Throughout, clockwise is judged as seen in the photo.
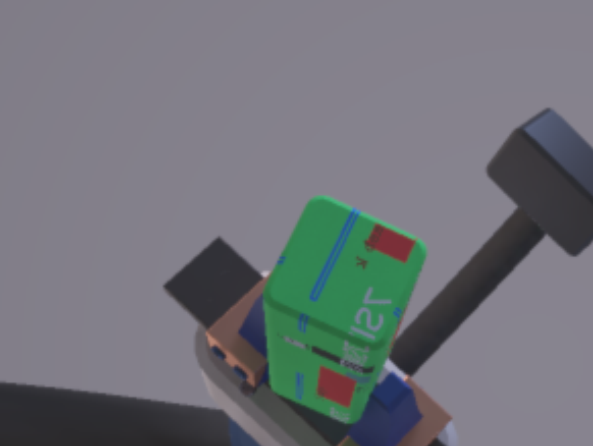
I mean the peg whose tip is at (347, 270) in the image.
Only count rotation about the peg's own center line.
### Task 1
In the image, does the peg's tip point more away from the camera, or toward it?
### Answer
toward
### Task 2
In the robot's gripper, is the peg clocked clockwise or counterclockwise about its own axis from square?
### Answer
counterclockwise
